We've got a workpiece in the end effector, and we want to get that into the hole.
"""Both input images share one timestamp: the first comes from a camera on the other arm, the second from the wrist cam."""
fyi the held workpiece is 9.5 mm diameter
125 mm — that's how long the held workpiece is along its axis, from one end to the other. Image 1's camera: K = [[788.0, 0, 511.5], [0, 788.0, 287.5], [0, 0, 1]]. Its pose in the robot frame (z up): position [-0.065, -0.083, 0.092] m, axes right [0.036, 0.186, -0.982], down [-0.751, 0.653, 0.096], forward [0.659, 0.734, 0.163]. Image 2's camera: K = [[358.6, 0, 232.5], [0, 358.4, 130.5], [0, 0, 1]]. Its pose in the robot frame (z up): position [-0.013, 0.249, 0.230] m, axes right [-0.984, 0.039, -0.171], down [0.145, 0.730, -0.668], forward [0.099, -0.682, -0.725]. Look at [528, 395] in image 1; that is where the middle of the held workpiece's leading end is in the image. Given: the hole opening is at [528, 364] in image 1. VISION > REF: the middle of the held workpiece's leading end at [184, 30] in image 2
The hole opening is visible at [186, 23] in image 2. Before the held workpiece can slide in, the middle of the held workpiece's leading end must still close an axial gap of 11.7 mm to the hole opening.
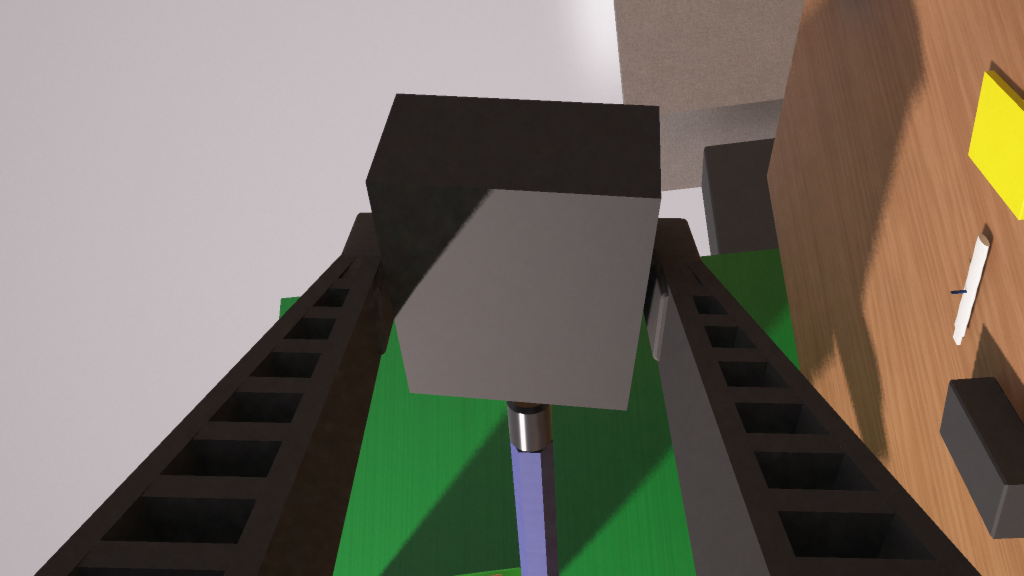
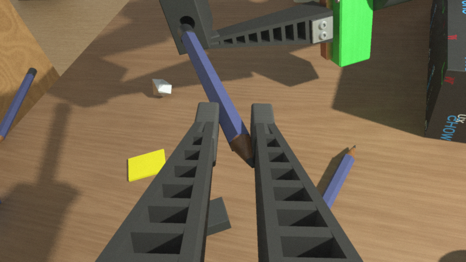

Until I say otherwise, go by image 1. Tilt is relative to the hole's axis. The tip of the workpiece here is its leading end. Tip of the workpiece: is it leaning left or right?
Left.

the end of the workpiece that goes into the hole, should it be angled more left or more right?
right

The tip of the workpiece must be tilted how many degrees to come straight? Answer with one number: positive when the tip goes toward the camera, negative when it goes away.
+16°

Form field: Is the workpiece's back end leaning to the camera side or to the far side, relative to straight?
The back end leans 16° to the camera side.
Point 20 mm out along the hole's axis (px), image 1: [528, 417]
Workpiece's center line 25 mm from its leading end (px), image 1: [533, 479]
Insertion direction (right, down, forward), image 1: [-0.02, -0.66, -0.75]
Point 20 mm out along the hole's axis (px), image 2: [183, 36]
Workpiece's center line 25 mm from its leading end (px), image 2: [193, 47]
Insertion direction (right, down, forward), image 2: [-0.01, -0.61, 0.79]
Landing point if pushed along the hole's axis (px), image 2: [186, 23]
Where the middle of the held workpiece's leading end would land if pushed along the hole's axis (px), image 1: [528, 363]
